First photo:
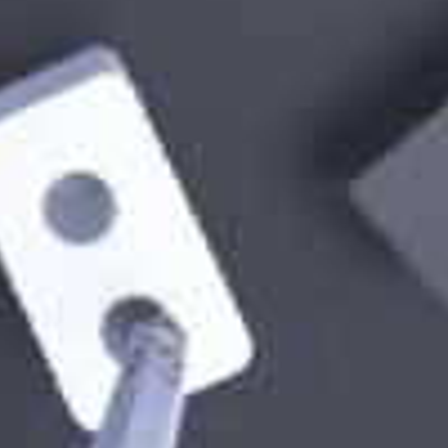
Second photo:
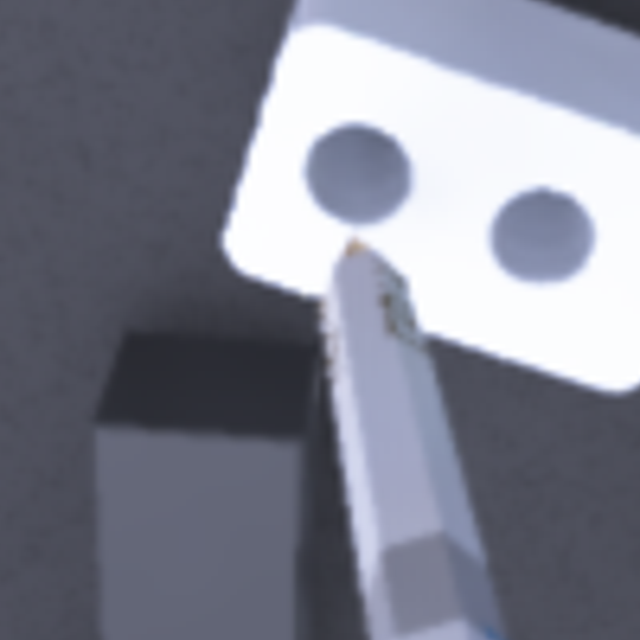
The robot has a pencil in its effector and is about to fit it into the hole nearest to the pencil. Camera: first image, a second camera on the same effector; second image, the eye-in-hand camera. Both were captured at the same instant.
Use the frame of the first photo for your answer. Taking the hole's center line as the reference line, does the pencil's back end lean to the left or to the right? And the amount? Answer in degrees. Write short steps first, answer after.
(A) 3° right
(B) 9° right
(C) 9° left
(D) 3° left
Leading end at [170, 311]
50 mm back along its center line: [142, 416]
If it were straight, that would be at [204, 431]
The difference has a component of 57.3 px to the left
At about 7.0 px/mm, that's 57.3 / 7.0 = 8.2 mm
Its back end leans asin(8.2 / 50) = 9° that way, so its leading end points to the right
So: C
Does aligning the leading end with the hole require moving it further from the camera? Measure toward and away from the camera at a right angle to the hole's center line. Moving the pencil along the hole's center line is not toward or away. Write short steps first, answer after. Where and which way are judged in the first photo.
The first photo: leading end at [170, 311], hole at [138, 334]
The second photo: leading end at [352, 235], hole at [357, 176]
Let g be the gap along the axis, d the offset away from the first photo's camera, and s the offset to the right in the first photo
s ≈ 6.7 mm
In the first photo it looks -2.8 mm out along the axis: 0.34 g + 0.94 d - 0.04 s = -2.8
In the second photo it looks 7.4 mm out along the axis: 0.41 g - 0.32 d + 0.85 s = 7.4
Solving: g = 1.6 mm, d = -3.3 mm
So: Yes
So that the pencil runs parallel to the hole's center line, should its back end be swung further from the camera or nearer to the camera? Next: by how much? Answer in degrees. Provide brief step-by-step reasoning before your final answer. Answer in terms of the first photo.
Leading end at [170, 311]
50 mm back along its center line: [142, 416]
If it were straight, that would be at [204, 431]
The difference has a component of 24.7 px nearer to the camera
At about 7.16 px/mm, that's 24.7 / 7.16 = 3.4 mm
Its back end leans asin(3.4 / 50) = 4° that way, so its leading end points further from the camera
So: 4° further
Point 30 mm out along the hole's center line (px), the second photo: [339, 286]
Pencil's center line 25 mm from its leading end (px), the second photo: [368, 309]
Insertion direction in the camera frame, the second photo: [0.00, -0.56, 0.83]
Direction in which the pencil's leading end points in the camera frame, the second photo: [-0.15, -0.47, 0.87]
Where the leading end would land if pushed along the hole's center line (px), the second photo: [353, 230]
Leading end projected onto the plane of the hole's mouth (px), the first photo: [170, 308]
